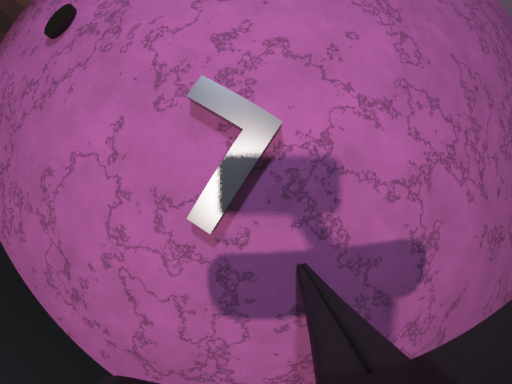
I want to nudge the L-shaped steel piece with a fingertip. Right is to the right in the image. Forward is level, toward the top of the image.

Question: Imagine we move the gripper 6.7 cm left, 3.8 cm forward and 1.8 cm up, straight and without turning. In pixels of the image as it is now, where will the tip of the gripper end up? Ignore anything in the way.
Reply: [207, 224]

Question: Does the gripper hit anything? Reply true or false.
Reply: false

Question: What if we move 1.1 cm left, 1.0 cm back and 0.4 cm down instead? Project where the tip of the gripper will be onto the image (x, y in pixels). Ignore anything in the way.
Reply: [286, 278]
